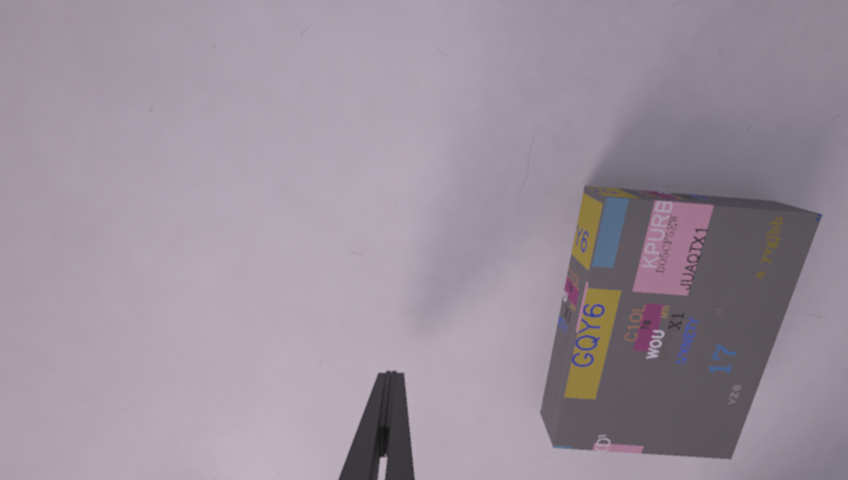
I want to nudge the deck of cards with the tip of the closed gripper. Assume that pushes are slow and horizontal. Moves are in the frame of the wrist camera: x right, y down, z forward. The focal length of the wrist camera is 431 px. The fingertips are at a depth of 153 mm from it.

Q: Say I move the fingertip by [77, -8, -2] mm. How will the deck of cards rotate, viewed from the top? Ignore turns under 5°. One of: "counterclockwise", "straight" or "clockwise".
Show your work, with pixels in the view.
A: The push goes from [391, 384] to [612, 364].
In the view, it goes mostly right.
The center of mass is at [660, 328]. Projected to the push's height, it's at [667, 333].
The push's line passes below the center of mass.
Pushing right, below the center of mass, turns it counterclockwise.
Answer: counterclockwise
